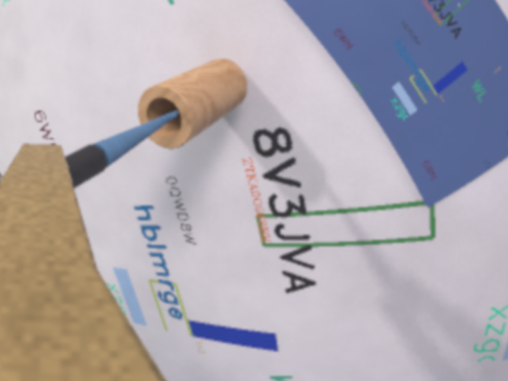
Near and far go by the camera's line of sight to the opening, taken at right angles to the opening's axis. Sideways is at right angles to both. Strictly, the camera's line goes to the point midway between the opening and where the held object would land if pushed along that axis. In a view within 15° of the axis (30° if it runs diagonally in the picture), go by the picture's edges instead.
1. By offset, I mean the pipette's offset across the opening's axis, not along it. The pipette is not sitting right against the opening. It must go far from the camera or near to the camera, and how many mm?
Far from the camera, by 6 mm.
